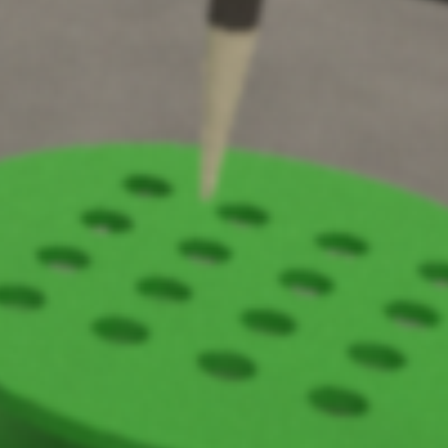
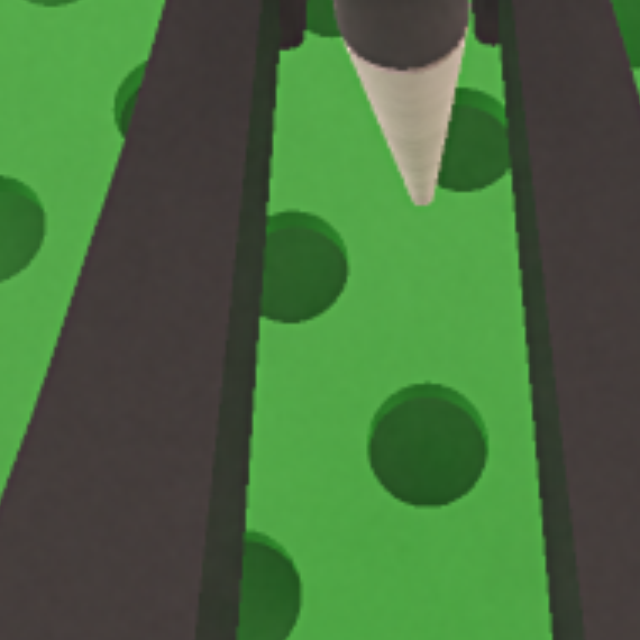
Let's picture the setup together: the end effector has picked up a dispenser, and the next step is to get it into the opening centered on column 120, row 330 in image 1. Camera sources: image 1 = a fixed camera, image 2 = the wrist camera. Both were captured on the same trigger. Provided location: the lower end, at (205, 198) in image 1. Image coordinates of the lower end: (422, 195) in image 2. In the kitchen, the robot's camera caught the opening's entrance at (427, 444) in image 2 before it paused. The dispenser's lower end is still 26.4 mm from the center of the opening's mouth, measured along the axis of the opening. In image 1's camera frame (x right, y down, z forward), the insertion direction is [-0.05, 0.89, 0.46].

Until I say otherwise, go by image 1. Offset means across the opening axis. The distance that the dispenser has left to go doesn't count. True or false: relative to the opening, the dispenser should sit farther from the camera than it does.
False

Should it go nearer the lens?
Yes

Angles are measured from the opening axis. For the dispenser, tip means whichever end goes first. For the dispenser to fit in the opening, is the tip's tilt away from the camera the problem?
No

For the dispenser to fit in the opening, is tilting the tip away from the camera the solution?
Yes

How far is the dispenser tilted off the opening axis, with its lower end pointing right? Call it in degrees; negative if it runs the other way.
1

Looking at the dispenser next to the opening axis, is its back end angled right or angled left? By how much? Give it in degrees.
Left, 1°

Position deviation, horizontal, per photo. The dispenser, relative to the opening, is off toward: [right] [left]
Right

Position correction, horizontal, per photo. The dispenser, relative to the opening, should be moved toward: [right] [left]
Left
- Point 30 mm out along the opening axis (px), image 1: (143, 189)
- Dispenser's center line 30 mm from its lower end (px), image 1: (228, 48)
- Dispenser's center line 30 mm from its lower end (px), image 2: (406, 43)
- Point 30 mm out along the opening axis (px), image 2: (428, 346)
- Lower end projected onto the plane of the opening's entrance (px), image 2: (422, 296)
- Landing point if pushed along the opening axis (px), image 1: (183, 321)

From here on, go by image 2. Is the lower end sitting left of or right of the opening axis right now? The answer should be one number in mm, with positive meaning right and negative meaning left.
-1

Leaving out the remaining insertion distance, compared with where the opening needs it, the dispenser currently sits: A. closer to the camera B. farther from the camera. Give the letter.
B

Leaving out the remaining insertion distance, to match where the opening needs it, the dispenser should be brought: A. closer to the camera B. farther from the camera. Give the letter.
A
